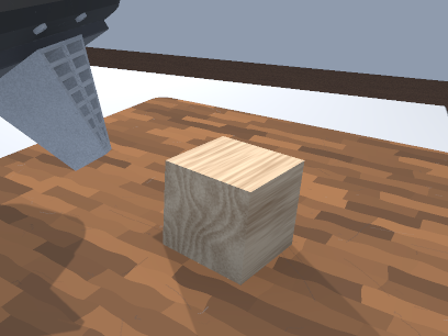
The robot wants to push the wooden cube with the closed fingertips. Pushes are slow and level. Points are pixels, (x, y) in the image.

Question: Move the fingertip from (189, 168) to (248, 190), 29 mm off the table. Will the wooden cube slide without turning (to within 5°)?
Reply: No.
